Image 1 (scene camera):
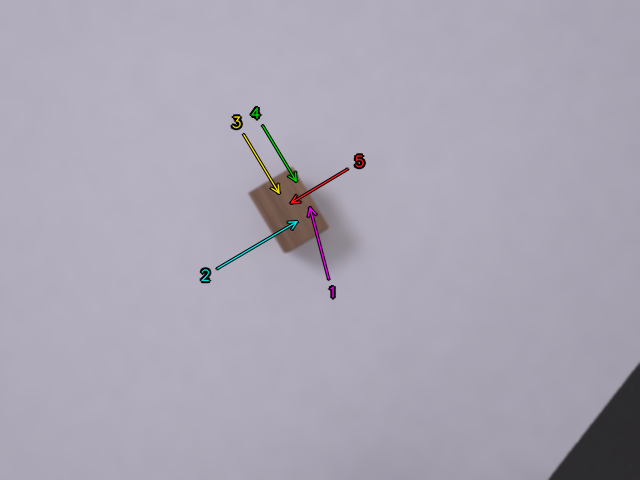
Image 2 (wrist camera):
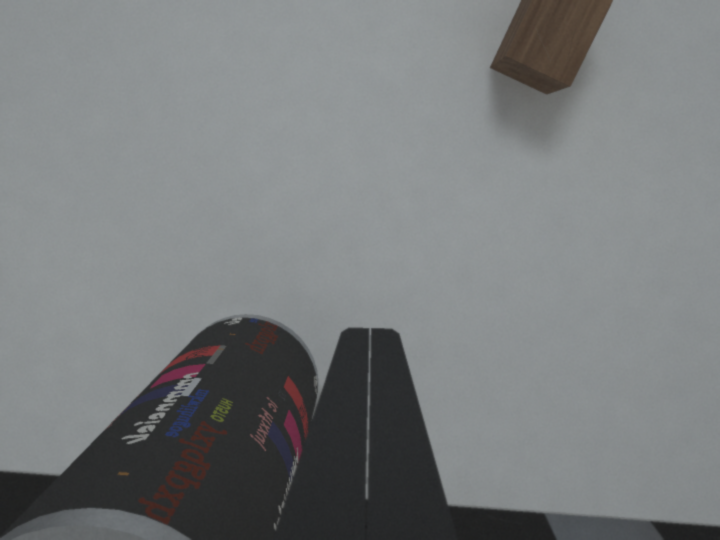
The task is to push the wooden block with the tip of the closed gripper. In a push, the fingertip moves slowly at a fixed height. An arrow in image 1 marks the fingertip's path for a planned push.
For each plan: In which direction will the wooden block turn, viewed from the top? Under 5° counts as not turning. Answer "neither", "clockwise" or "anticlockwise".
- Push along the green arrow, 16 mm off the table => clockwise
